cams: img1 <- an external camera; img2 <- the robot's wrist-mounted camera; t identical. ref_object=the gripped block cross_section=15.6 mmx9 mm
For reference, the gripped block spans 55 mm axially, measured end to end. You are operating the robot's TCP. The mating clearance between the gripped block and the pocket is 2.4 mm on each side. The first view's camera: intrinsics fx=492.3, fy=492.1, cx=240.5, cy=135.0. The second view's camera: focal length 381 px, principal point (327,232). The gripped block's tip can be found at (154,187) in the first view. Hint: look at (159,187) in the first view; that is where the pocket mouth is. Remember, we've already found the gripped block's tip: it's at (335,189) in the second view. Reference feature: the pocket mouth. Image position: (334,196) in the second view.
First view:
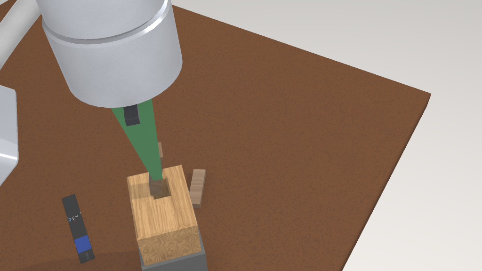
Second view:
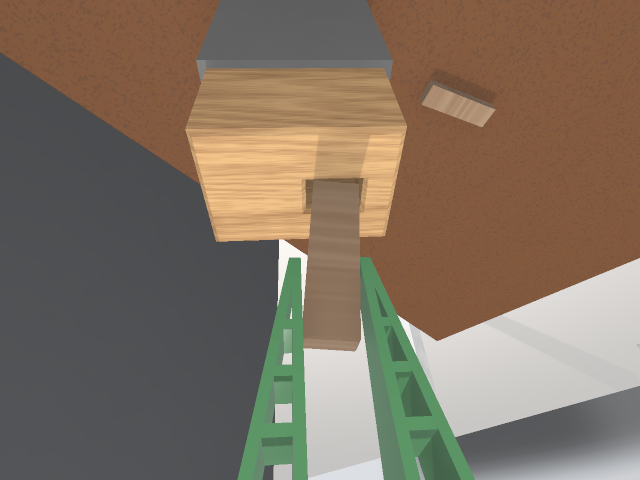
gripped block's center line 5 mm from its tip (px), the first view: (154,184)
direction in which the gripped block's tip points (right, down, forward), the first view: [-0.16, 0.63, 0.76]
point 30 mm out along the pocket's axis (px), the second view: (342,260)
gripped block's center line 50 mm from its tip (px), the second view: (330,326)
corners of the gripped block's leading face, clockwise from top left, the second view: (315,180), (357,183), (354,198), (313,195)
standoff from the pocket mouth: 1.5 mm
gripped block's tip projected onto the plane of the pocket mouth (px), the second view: (334,187)
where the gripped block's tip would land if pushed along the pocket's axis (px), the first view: (154,188)
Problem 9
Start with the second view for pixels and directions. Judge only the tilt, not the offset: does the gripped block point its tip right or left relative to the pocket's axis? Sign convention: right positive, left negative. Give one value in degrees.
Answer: 7.0
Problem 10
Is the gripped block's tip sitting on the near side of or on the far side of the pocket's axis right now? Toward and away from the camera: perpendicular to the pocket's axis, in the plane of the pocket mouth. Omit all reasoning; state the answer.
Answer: near side
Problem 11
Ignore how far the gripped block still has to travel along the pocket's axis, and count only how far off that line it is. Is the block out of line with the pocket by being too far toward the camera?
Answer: Yes
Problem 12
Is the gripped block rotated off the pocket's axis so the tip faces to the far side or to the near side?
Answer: near side
